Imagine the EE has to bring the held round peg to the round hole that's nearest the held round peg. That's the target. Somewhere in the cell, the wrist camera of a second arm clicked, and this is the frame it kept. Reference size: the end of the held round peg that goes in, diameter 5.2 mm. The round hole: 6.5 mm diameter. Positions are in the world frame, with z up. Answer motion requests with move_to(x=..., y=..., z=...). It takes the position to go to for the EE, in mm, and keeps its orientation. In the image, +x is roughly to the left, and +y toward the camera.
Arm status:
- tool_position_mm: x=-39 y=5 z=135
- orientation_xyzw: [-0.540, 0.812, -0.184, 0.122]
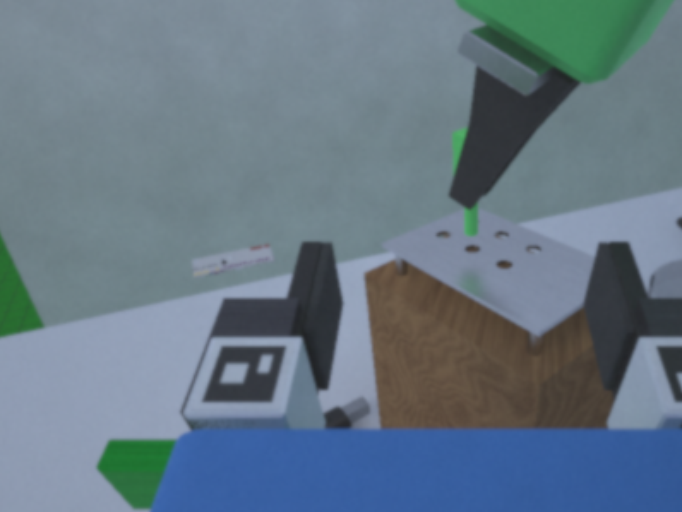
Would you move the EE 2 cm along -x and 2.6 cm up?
move_to(x=-59, y=5, z=161)
